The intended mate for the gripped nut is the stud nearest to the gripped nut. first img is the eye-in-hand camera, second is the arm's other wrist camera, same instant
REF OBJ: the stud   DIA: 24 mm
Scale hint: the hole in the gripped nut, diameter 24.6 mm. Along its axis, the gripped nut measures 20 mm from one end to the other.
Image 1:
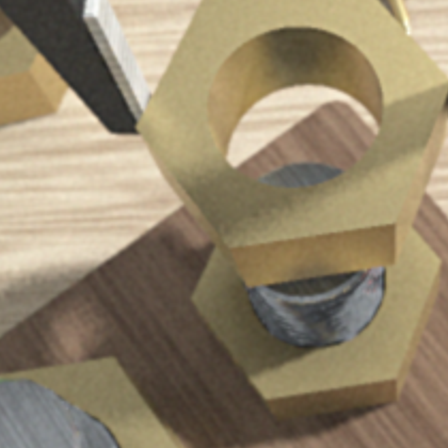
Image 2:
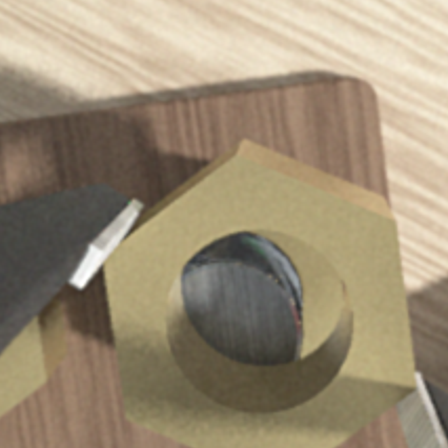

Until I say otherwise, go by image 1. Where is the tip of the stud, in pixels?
[304, 228]

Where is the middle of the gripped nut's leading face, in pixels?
[306, 157]

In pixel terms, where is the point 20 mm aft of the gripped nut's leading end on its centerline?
[295, 105]

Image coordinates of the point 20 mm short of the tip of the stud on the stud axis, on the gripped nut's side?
[292, 180]

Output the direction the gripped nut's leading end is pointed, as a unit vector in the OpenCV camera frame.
[0.01, 0.40, 0.92]

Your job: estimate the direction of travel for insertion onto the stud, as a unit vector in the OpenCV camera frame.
[0.01, 0.43, 0.90]

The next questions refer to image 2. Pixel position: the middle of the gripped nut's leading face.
[263, 285]

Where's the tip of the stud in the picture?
[226, 337]

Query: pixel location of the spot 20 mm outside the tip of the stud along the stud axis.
[218, 375]

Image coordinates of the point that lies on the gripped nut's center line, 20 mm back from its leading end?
[258, 321]

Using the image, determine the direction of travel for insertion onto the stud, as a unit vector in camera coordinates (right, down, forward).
[0.08, -0.07, 0.99]

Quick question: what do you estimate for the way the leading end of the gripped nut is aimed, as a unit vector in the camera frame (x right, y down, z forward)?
[0.09, -0.10, 0.99]

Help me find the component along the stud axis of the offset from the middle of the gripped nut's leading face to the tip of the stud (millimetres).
3 mm

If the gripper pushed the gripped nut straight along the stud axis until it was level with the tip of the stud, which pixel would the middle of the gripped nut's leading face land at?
[263, 281]

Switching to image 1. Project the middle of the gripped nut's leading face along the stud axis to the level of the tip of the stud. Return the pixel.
[308, 165]

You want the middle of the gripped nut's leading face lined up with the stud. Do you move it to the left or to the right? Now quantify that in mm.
Left, 3 mm

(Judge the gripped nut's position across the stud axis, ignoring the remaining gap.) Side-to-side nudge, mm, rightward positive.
-3 mm

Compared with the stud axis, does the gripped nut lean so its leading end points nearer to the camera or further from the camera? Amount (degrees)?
Further, 2°

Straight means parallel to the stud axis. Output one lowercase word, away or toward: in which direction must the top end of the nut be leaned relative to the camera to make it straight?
away

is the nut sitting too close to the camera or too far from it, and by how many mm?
too far from the camera, 10 mm

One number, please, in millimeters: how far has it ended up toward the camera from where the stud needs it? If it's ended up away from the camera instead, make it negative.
-10 mm

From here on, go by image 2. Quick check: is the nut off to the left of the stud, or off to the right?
It's off to the right.

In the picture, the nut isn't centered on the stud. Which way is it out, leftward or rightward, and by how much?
Rightward, 6 mm

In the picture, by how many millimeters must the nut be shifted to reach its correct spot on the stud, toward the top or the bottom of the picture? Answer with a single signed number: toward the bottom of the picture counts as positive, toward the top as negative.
+9 mm

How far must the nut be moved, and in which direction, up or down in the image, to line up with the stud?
9 mm down
